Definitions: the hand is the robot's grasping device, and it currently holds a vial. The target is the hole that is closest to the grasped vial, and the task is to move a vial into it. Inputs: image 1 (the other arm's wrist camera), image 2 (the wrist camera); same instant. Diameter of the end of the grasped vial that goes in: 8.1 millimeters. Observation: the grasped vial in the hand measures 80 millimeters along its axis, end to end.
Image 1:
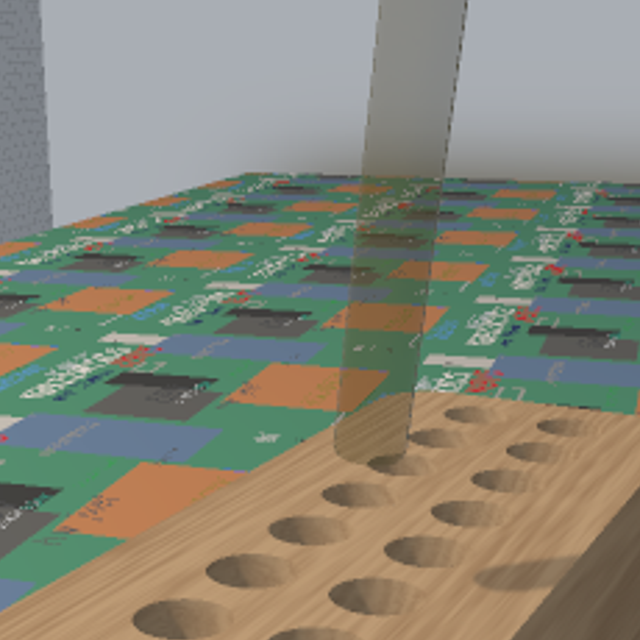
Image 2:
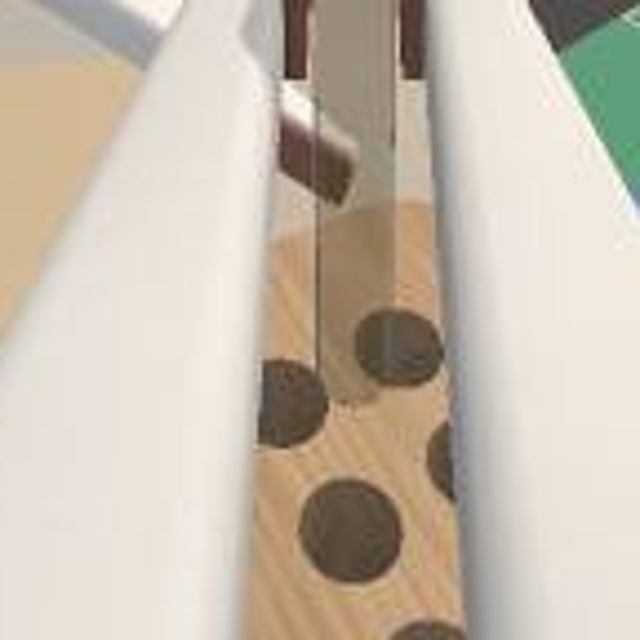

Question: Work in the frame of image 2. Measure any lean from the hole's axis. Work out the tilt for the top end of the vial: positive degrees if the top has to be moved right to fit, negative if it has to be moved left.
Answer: +6°

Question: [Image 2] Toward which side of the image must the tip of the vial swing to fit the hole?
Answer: Left

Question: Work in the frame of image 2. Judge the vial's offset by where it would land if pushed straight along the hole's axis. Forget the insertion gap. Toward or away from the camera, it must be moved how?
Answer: Toward the camera

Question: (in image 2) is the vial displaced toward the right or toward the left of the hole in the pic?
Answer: toward the left

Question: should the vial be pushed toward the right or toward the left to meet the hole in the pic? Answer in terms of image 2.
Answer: toward the right

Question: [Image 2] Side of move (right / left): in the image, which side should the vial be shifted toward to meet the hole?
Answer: Right
